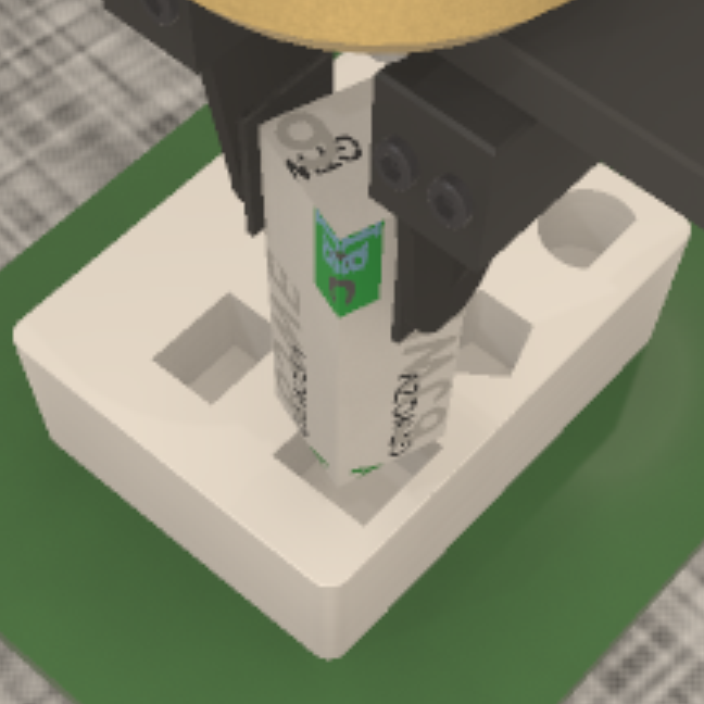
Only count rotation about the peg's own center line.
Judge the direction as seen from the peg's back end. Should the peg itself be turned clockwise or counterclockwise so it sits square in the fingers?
counterclockwise
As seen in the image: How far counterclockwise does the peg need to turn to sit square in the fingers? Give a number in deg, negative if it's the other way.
18
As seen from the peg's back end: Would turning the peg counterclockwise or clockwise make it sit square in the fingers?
counterclockwise
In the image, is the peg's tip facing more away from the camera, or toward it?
away
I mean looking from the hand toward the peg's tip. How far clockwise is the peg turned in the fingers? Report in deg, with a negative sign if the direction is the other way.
18
